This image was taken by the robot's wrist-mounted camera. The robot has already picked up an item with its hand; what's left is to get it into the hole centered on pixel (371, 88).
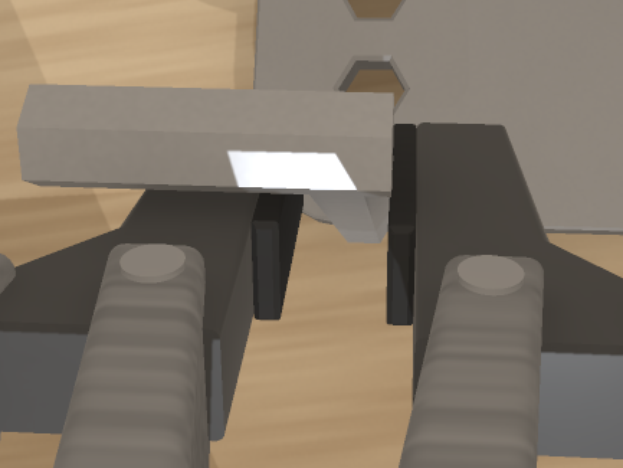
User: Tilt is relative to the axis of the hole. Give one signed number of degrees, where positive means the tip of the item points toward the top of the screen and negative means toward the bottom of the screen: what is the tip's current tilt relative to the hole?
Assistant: 2

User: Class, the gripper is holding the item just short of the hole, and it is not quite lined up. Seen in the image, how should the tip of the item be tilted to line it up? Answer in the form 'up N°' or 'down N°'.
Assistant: down 2°

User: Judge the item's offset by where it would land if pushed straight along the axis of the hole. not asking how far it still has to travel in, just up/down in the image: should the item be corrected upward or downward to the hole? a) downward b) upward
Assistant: b

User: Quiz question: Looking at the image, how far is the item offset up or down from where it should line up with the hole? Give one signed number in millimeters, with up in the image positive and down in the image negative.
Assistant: -18.9 mm

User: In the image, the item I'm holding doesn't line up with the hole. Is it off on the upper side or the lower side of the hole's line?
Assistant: lower

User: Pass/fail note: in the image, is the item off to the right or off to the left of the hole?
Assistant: Off to the left

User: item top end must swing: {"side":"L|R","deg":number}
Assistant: {"side":"L","deg":4}
